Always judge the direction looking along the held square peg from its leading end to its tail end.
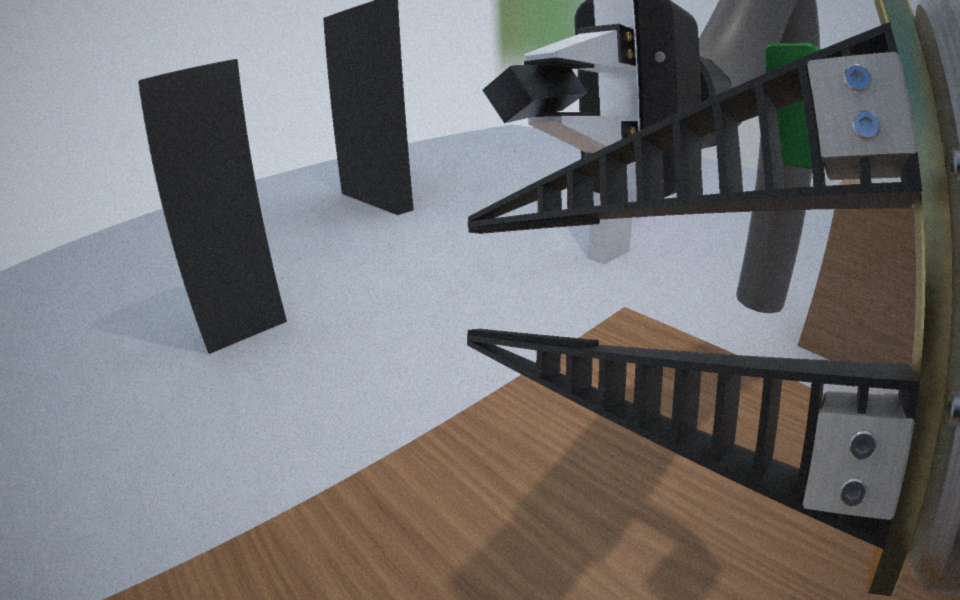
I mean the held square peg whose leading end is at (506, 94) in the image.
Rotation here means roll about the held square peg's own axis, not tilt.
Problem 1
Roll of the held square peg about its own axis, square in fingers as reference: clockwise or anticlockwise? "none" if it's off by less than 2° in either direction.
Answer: Anticlockwise
